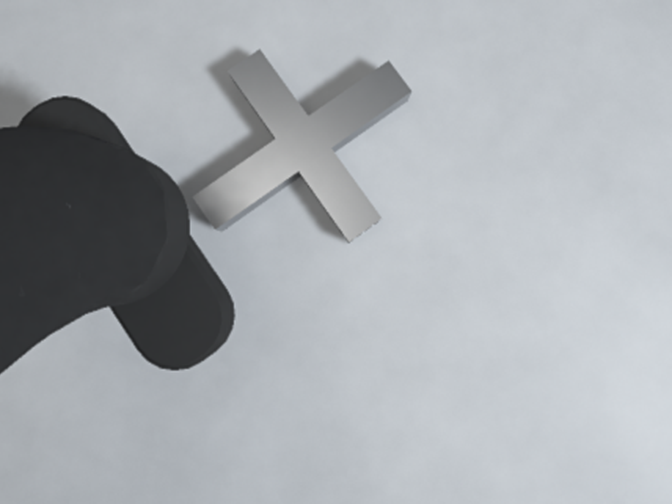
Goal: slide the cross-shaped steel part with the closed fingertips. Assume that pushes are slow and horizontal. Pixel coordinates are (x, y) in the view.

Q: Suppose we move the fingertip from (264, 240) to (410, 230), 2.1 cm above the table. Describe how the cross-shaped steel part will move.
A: It slides, and turns counterclockwise by about 20° (seen from above).
